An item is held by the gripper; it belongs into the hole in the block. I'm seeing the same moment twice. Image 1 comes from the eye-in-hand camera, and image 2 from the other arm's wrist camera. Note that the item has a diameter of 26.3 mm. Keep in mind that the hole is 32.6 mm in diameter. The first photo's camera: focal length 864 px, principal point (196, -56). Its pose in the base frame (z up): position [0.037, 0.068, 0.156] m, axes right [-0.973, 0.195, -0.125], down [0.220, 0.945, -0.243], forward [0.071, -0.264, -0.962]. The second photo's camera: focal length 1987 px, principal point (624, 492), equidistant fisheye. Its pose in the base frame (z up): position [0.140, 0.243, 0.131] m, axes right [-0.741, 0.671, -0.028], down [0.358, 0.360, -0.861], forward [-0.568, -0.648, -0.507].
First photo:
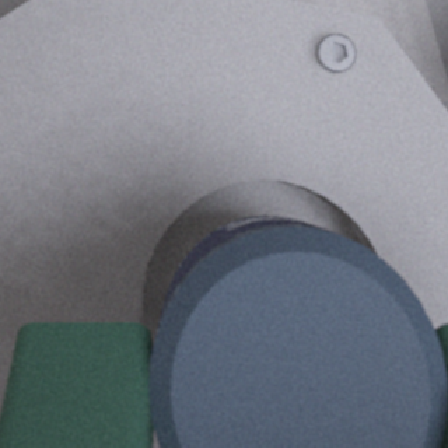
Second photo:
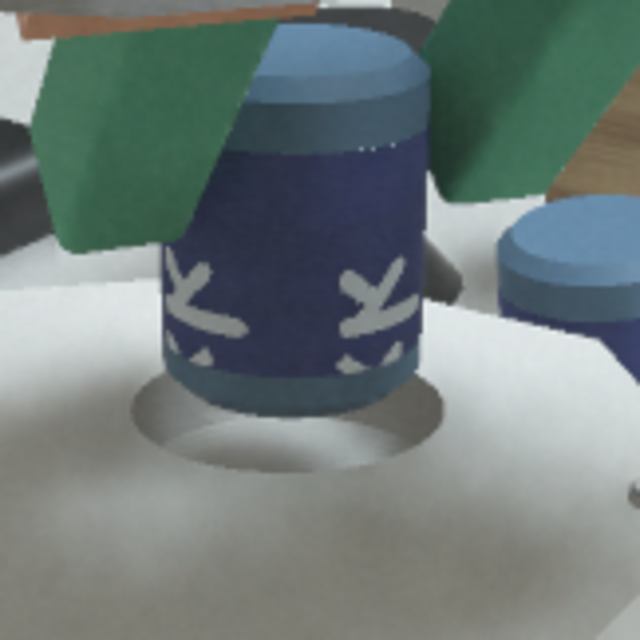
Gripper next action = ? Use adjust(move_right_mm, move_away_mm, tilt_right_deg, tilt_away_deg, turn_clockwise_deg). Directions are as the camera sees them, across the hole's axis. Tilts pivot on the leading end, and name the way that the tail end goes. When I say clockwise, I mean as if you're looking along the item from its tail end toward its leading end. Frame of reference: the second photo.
adjust(-0.4, 1.1, 0, 0, 0)
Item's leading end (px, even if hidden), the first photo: (268, 326)
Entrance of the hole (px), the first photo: (266, 311)
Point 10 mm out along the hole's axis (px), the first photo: (273, 323)
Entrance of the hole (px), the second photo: (288, 405)
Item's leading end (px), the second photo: (291, 374)
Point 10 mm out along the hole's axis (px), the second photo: (288, 314)
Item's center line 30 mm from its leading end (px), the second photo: (294, 86)
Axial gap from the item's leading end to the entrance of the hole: 3.9 mm
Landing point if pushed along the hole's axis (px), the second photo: (291, 409)
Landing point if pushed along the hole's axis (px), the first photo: (265, 321)
